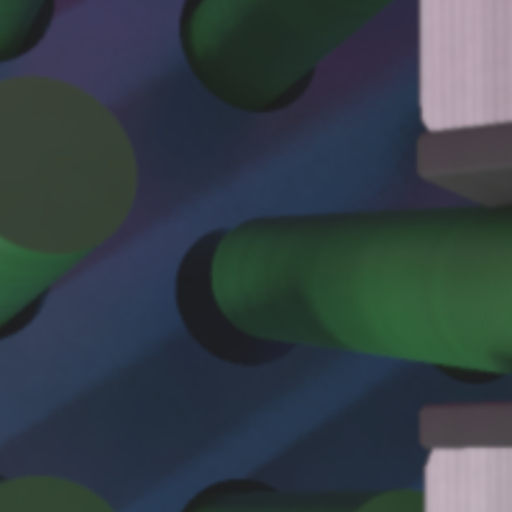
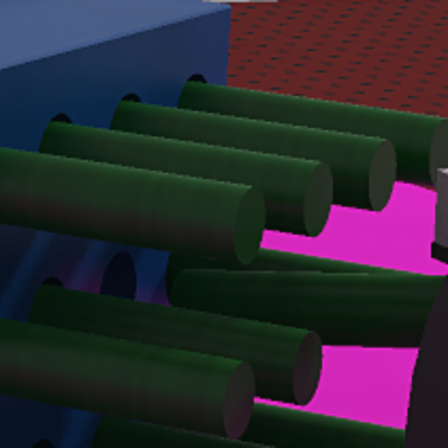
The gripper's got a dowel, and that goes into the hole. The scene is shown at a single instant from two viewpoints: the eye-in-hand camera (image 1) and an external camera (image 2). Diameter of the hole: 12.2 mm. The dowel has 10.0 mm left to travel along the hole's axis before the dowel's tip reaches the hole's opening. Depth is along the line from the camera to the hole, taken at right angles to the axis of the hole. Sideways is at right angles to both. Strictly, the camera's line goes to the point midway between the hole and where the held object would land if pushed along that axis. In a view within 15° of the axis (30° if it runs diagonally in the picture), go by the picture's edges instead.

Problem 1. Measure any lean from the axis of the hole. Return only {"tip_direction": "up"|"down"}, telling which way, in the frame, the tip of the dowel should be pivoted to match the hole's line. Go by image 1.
{"tip_direction": "down"}
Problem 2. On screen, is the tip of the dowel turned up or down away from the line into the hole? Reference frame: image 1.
up
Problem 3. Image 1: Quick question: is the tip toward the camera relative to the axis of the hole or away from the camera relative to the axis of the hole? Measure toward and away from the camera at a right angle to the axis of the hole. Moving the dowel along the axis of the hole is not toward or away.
toward
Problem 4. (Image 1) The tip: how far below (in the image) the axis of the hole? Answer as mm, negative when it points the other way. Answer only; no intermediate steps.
0
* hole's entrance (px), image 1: [245, 295]
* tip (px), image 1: [270, 278]
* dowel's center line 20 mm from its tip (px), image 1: [380, 283]
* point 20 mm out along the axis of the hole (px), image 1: [323, 260]
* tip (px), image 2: [186, 305]
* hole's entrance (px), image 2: [117, 294]
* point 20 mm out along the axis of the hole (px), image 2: [252, 318]
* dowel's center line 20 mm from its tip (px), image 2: [319, 309]
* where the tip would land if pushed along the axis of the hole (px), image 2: [120, 293]
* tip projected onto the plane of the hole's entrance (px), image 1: [235, 294]
